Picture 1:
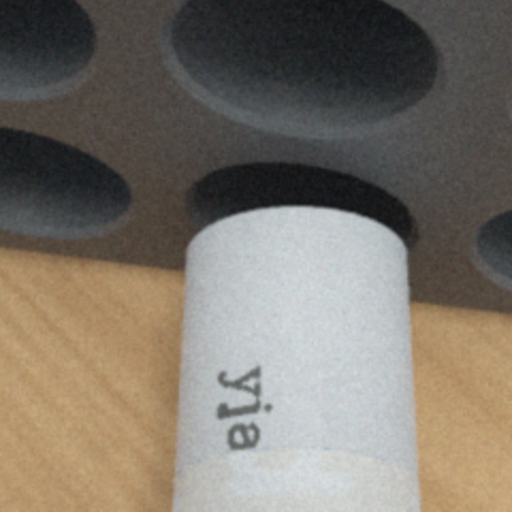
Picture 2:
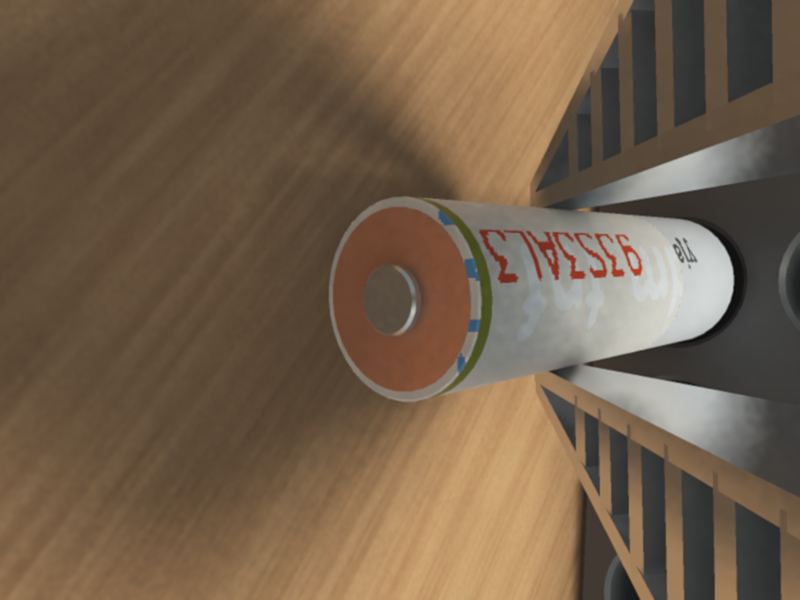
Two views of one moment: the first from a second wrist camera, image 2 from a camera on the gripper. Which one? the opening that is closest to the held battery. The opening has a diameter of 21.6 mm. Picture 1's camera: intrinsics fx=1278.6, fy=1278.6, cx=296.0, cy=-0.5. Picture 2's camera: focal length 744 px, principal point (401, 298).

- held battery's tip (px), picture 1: (296, 254)
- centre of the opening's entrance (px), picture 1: (300, 221)
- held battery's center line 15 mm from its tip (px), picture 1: (296, 410)
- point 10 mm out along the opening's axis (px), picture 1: (286, 318)
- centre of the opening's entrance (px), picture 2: (678, 282)
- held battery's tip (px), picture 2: (670, 280)
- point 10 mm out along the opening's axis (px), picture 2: (653, 275)
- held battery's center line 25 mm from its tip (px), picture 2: (602, 285)
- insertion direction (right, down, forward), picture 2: [0.67, 0.09, 0.73]
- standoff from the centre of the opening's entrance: 3.7 mm
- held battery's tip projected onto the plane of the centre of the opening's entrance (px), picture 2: (679, 282)
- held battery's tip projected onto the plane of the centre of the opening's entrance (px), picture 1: (301, 220)
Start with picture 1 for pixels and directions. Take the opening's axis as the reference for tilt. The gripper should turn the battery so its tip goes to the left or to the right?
So the tip goes to the right.
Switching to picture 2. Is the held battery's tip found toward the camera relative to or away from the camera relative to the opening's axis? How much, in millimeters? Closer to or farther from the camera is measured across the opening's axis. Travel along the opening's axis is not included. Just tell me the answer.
0.3 mm toward
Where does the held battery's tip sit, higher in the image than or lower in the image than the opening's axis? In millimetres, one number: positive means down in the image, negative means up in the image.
0.0
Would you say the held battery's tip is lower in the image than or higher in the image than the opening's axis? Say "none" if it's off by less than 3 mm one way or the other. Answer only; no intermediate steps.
none
